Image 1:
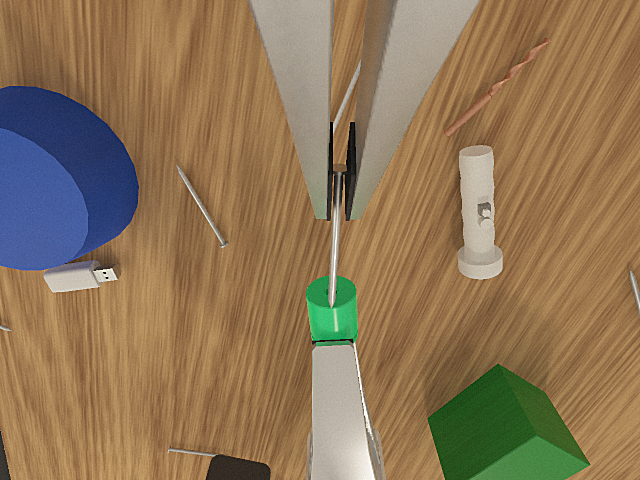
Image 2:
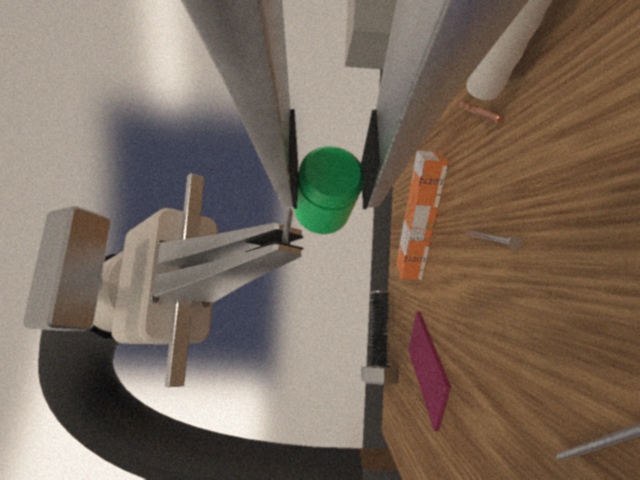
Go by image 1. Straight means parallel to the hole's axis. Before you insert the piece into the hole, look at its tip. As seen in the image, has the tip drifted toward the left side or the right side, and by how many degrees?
The left side, 6 degrees

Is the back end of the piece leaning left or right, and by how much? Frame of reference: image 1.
Right, 6°

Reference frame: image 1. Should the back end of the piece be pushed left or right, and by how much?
Left, 6°

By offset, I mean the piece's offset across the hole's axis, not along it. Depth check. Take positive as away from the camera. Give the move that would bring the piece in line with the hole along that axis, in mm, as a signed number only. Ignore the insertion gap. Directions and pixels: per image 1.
+10.6
